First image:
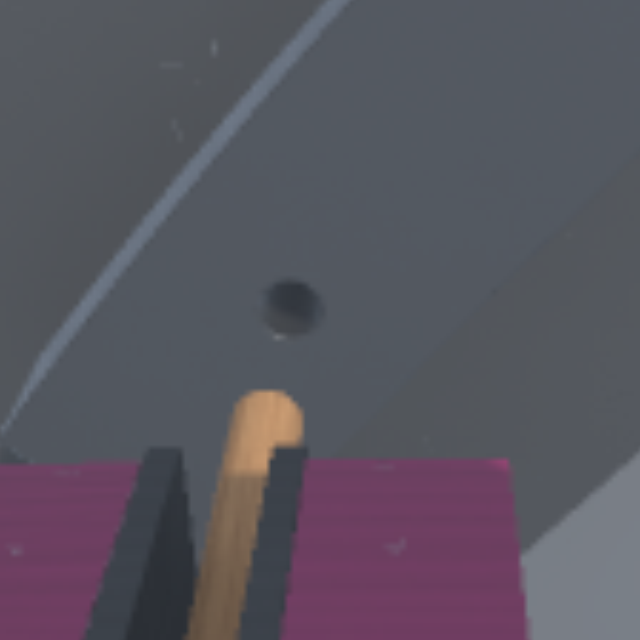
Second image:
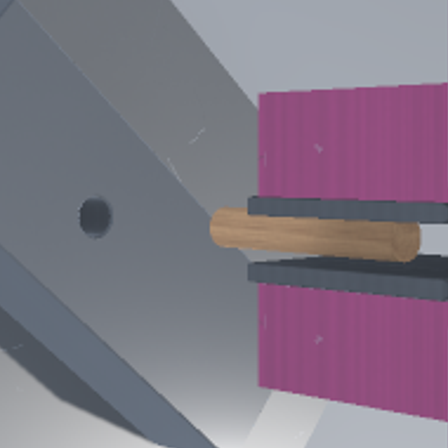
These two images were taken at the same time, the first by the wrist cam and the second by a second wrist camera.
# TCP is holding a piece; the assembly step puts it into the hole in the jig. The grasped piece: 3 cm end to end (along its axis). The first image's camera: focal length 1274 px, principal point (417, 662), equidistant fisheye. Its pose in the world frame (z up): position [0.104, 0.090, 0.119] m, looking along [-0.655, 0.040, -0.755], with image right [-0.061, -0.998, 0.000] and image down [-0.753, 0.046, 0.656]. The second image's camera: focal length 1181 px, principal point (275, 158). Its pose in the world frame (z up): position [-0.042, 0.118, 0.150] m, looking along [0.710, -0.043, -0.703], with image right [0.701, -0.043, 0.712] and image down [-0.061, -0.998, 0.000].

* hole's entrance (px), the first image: (290, 310)
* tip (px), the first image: (267, 420)
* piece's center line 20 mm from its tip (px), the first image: (237, 603)
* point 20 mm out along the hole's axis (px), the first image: (267, 422)
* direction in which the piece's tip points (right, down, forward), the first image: [0.00, -0.69, 0.72]
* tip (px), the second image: (225, 226)
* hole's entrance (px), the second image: (95, 216)
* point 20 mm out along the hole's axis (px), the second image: (190, 222)
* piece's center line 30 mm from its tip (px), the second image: (404, 238)
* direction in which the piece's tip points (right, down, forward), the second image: [-0.68, 0.00, 0.74]
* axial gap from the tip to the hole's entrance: 23.8 mm
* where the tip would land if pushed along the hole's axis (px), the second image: (109, 219)
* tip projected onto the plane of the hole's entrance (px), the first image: (294, 286)
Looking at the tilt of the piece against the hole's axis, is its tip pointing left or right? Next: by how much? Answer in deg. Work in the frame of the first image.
left, 1 degree
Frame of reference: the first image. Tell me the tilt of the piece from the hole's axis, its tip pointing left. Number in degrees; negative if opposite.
+1
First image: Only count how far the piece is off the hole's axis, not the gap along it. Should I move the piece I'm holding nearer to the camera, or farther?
I should move it farther.
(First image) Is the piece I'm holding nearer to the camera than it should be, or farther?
It's nearer than it should be.
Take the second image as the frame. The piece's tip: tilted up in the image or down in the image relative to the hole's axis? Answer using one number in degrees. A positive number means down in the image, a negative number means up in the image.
0
